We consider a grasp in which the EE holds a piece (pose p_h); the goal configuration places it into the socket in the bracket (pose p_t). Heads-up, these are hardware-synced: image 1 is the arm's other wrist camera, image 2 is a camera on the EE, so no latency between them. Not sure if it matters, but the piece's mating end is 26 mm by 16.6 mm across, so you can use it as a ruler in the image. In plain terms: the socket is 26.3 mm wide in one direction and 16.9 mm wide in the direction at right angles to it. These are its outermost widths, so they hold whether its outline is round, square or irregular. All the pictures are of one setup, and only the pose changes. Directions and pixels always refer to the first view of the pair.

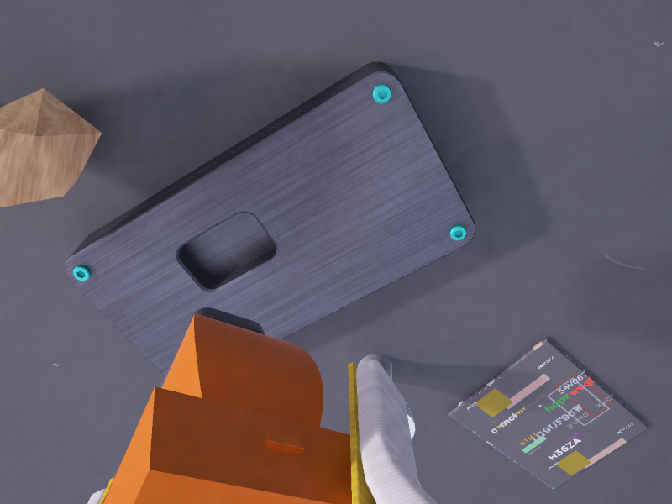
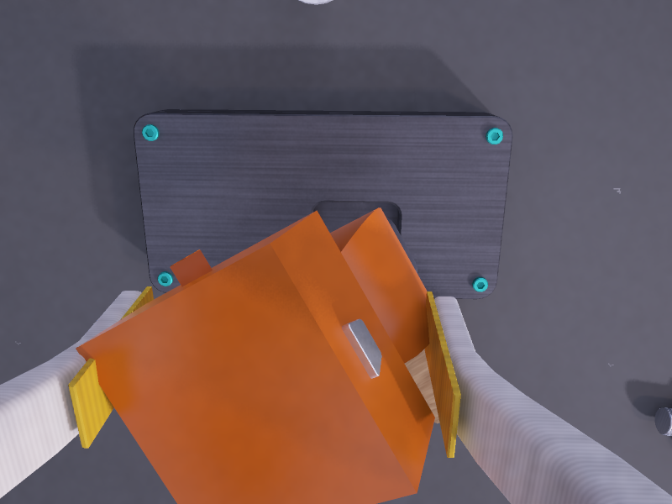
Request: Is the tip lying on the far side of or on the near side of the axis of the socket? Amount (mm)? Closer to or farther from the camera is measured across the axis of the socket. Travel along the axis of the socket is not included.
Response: Far side, 3.1 mm
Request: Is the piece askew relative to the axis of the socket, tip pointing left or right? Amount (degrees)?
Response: Left, 10 degrees
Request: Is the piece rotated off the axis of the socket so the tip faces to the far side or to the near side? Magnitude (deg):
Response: Far side, 12 degrees
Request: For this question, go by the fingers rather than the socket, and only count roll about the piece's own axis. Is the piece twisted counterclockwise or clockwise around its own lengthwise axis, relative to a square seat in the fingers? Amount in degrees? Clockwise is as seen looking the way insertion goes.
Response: Counterclockwise, 31 degrees

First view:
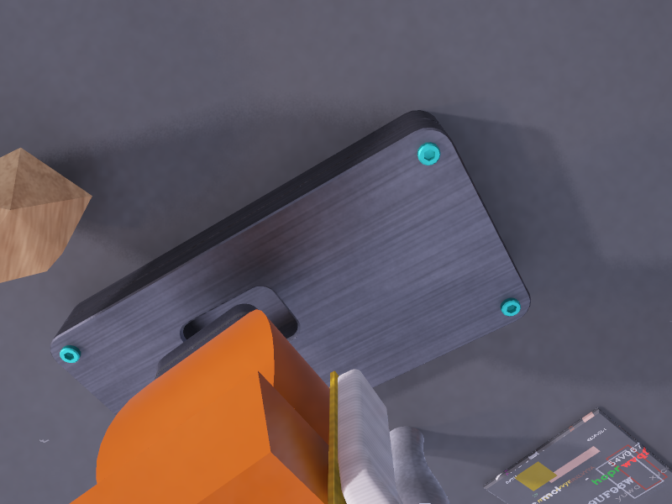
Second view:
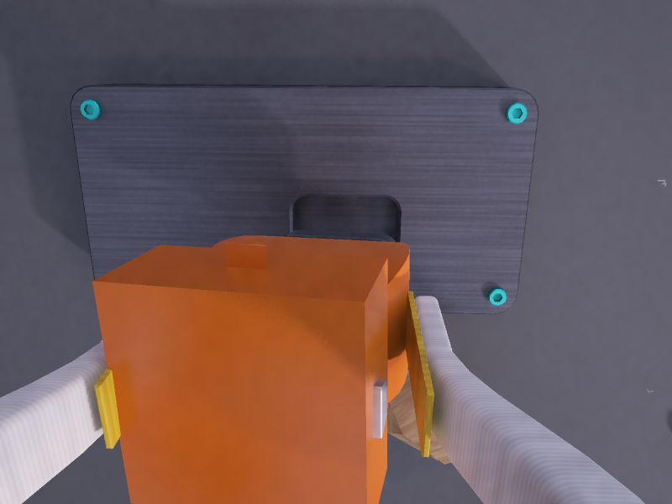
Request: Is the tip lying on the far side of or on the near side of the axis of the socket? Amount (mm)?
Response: Near side, 3.4 mm
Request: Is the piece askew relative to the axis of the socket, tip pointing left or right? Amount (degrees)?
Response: Left, 9 degrees
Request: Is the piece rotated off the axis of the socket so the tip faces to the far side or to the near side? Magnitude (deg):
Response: Far side, 9 degrees
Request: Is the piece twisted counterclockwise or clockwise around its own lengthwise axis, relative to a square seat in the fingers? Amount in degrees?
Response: Counterclockwise, 2 degrees
